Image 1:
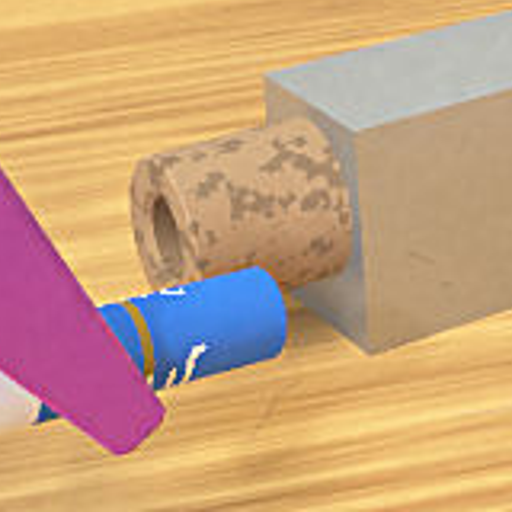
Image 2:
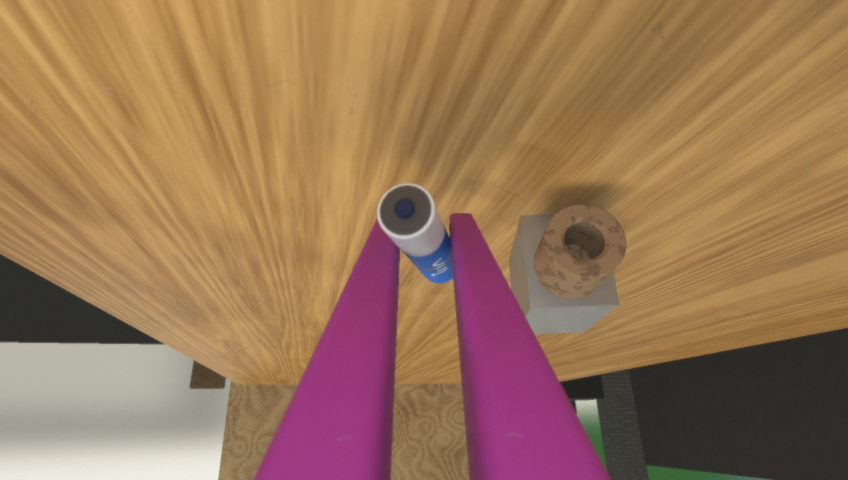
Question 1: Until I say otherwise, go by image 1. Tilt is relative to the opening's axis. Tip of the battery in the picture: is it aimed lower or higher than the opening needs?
lower

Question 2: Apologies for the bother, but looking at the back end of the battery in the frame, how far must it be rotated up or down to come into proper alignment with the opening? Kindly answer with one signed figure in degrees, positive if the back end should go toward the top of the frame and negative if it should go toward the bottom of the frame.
-2.6°

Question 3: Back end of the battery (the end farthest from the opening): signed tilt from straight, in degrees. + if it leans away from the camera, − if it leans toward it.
-7.3°

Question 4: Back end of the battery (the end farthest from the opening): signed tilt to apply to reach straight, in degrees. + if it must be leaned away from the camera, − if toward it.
7.3°

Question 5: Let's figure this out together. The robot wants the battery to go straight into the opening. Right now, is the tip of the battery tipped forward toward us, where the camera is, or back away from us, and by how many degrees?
Back away from us, 7.3 degrees.

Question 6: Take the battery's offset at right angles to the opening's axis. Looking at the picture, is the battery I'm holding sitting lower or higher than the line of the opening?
lower

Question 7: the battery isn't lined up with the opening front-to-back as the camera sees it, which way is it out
forward, toward the camera

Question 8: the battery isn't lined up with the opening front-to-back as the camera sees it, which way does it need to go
back, away from the camera
